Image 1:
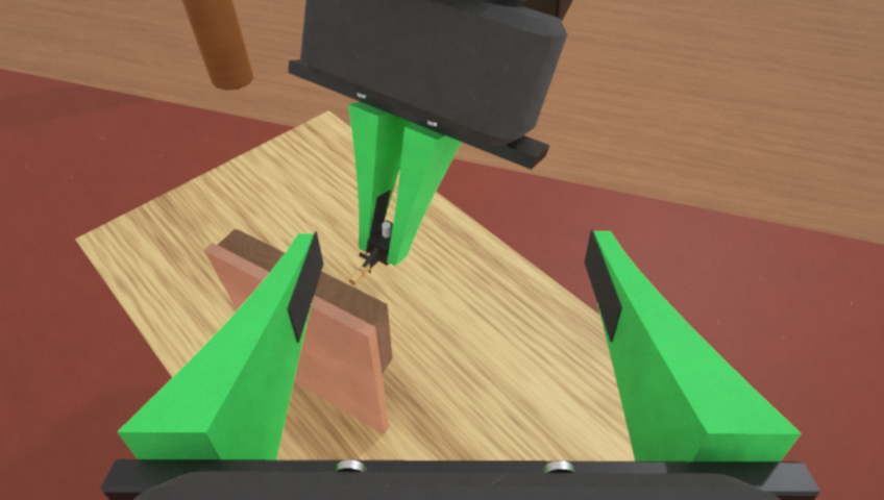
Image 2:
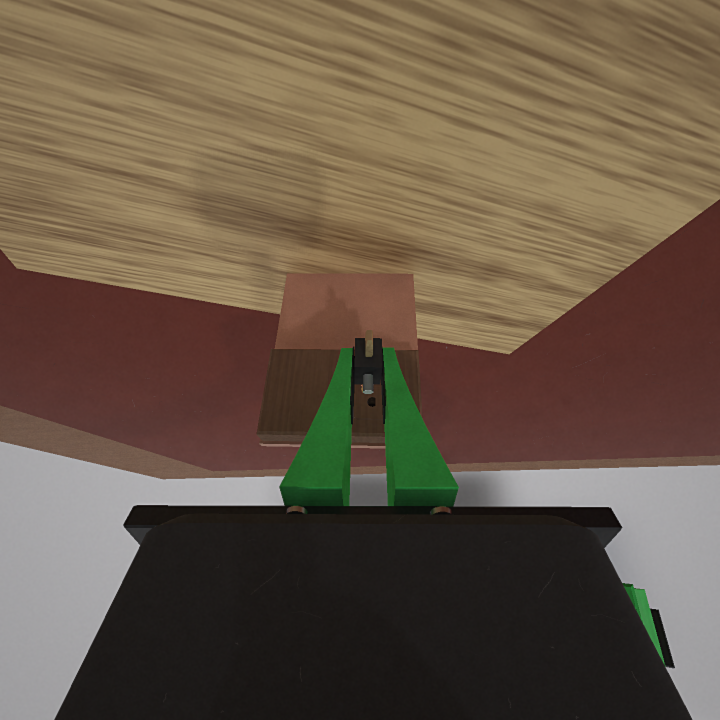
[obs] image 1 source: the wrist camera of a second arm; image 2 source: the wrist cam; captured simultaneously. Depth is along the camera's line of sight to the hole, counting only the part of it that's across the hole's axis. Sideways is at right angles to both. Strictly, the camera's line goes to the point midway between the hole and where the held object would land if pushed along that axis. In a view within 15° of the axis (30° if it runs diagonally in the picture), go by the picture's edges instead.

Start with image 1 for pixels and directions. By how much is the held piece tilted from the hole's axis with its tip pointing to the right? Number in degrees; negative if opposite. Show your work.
Tip at [352, 282]
30 mm back along its center line: [387, 242]
If it were straight, that would be at [385, 241]
The difference has a component of 1.9 px to the right
At about 1.91 px/mm, that's 1.9 / 1.91 = 1.0 mm
Its back end leans asin(1.0 / 30) = 2° that way, so its tip points to the left
Final answer: -2
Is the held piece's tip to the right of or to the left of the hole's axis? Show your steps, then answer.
Tip at [352, 282], hole at [345, 298]
Gap along the axis ≈ 10.5 mm
Pushed straight in, it lands at [340, 298]
Its miss has a component of 4.0 px to the left
Scale that way ≈ 2.1 px/mm
Offset = 4.0 / 2.1 = 1.9 mm
Final answer: left
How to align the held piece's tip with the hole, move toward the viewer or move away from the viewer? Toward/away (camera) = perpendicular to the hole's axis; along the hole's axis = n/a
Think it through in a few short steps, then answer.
Image 1: tip at [352, 282], hole at [345, 298]
Image 2: tip at [365, 389], hole at [372, 401]
Let g be the gap along the axis, d the offset away from image 1's camera, and s the offset to the right in image 1
s ≈ -1.9 mm
In image 1 it looks 8.2 mm out along the axis: 0.92 g - 0.39 d = 8.2
In image 2 it looks 6.2 mm out along the axis: 0.37 g + 0.84 d + 0.41 s = 6.2
Solving: g = 10.5 mm, d = 3.7 mm
Final answer: toward
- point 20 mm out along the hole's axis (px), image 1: [368, 268]
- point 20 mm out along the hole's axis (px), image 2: [372, 386]
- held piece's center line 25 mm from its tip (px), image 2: [367, 366]
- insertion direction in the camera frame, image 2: [0.02, 0.47, 0.88]
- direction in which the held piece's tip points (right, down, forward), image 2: [-0.01, 0.47, 0.88]
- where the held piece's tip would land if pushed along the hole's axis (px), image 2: [366, 397]
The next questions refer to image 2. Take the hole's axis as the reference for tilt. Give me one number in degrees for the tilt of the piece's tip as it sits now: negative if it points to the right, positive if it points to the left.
+2°
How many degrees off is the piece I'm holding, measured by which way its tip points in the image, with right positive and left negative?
-2°
